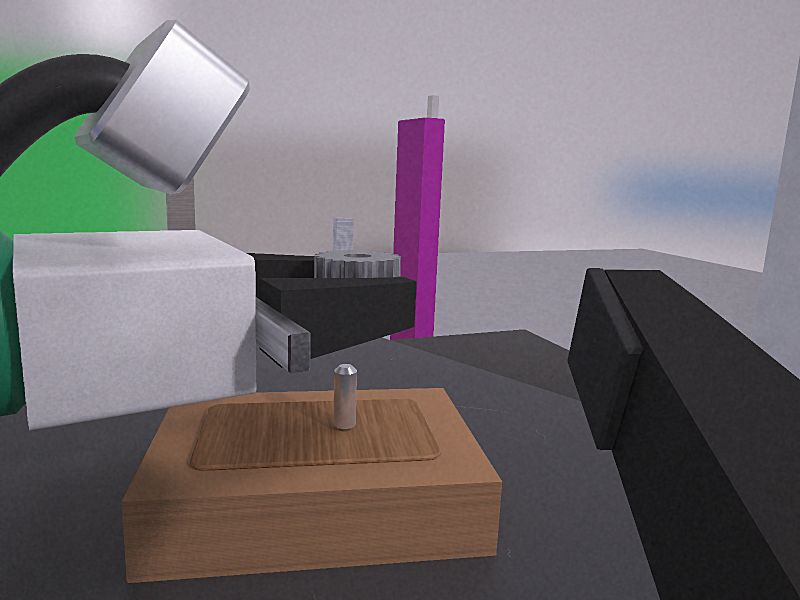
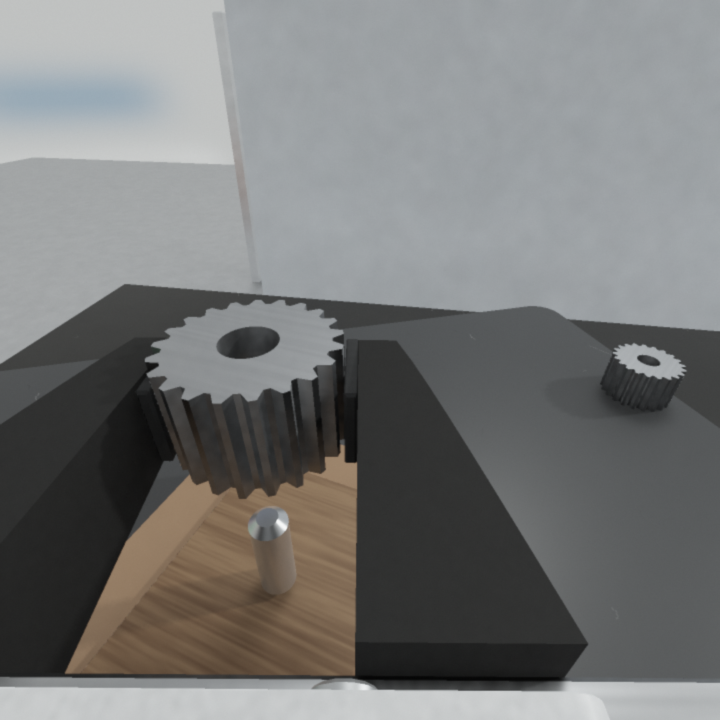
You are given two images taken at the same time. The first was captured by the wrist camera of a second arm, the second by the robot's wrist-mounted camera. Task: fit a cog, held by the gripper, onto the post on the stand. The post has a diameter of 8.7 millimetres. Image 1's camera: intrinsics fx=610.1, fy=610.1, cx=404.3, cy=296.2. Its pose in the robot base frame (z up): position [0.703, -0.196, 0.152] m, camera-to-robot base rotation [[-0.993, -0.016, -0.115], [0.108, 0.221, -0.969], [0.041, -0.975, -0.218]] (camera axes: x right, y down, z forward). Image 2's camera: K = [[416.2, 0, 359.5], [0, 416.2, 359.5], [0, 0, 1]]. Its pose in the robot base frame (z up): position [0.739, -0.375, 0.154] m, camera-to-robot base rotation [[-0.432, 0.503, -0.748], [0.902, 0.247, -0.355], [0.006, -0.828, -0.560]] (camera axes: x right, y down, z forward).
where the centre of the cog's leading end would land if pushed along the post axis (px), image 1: (355, 366)
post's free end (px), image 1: (345, 365)
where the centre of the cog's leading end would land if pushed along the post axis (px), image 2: (277, 504)
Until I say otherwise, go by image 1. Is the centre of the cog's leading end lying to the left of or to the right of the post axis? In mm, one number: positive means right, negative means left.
3.7
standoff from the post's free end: 22.5 mm
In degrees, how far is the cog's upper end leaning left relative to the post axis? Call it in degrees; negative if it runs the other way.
0
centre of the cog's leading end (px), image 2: (265, 430)
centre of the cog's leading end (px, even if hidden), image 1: (356, 308)
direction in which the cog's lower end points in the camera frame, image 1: [-0.03, 0.98, 0.20]
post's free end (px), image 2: (267, 517)
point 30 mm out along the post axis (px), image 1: (347, 288)
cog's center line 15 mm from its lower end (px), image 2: (253, 365)
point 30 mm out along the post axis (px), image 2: (246, 411)
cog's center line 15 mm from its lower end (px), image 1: (357, 268)
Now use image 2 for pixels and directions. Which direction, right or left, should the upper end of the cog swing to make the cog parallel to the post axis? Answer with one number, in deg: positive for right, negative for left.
1
